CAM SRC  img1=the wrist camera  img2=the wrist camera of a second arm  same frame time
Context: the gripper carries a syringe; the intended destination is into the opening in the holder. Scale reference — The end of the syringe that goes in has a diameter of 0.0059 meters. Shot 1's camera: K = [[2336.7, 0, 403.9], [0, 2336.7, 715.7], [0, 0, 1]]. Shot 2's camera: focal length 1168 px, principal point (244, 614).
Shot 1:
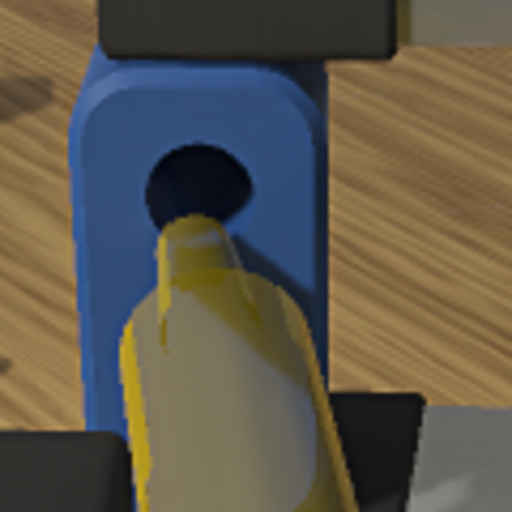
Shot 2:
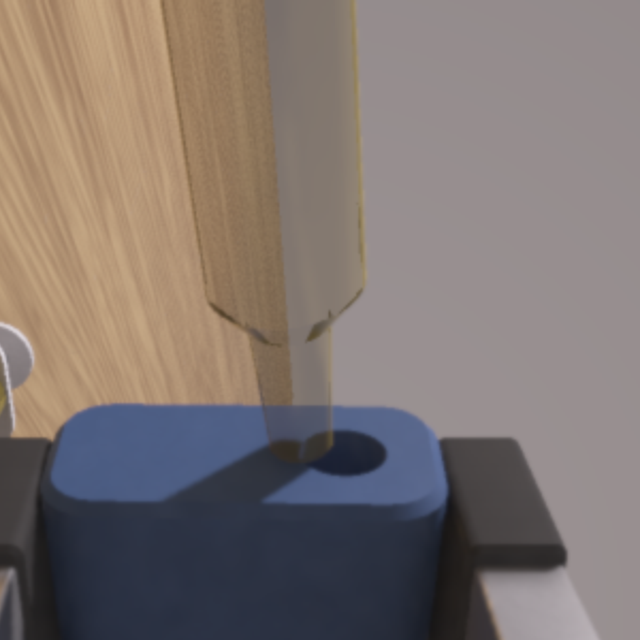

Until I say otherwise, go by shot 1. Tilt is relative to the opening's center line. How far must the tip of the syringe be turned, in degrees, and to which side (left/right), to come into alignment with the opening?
8.6 degrees, right
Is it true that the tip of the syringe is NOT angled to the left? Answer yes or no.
no
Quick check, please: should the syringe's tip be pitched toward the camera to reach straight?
No
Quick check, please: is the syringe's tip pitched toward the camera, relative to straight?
Yes
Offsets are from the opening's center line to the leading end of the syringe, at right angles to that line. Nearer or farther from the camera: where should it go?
nearer
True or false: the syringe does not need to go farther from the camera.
True
